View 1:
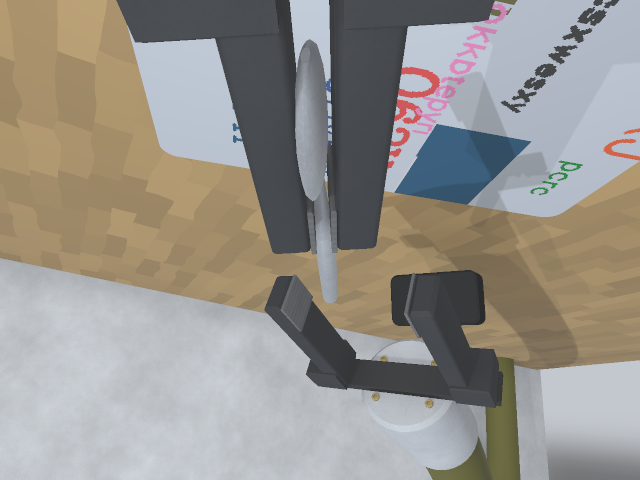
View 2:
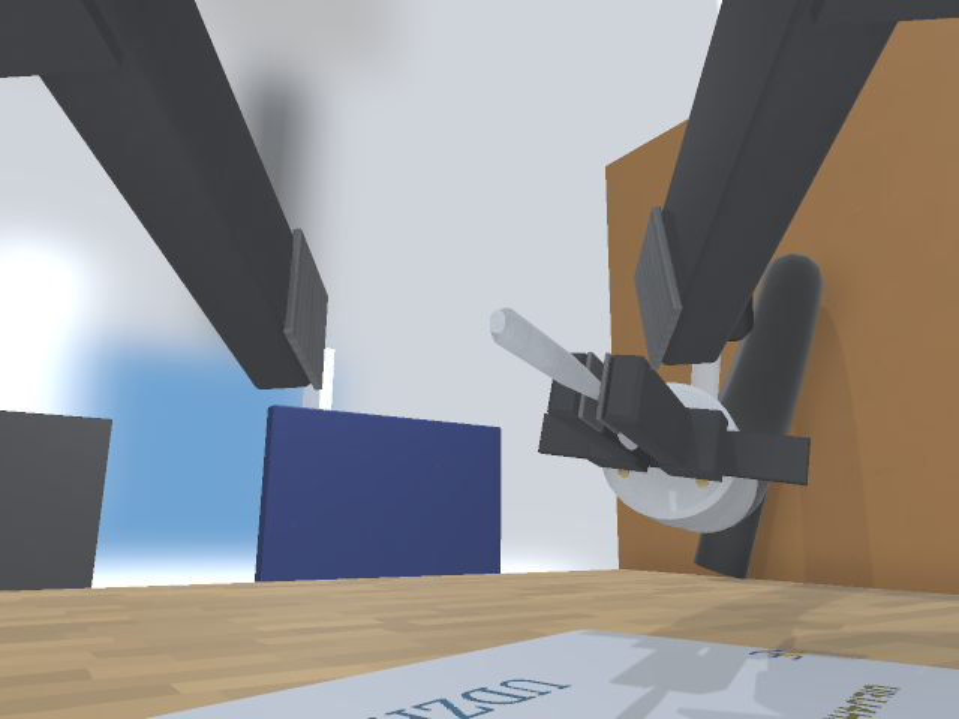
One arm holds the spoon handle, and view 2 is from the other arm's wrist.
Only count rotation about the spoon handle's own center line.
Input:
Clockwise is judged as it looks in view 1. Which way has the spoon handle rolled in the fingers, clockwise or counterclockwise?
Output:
Clockwise
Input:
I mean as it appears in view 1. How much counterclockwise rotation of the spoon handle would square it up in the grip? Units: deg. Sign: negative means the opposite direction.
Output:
8
